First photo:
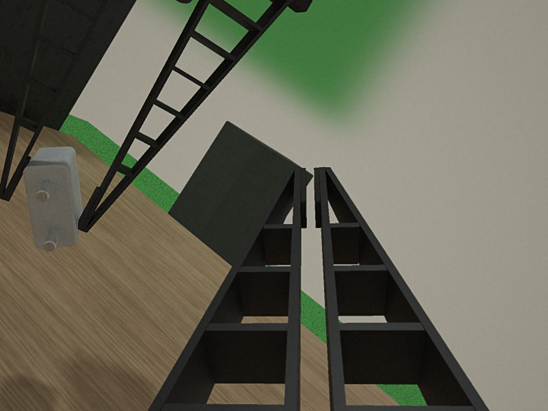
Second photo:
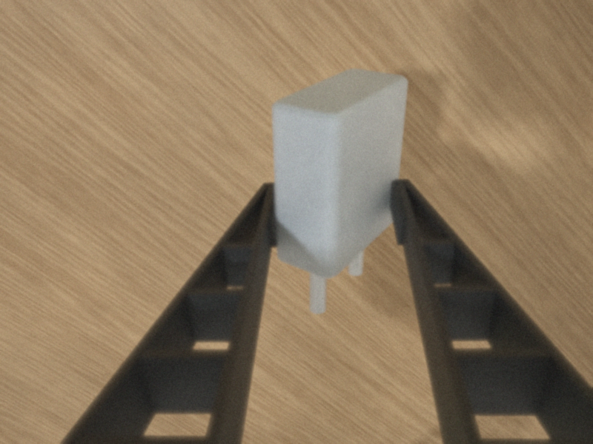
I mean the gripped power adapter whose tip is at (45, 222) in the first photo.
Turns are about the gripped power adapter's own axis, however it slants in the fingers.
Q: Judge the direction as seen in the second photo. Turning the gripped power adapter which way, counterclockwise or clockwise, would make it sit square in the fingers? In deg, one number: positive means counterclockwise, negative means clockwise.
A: 31

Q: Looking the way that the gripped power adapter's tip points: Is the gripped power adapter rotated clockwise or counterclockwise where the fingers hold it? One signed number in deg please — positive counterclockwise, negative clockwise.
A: -31

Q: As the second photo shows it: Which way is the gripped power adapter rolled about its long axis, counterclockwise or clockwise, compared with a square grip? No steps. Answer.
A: clockwise

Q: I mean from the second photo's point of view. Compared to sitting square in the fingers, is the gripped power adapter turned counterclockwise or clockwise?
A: clockwise
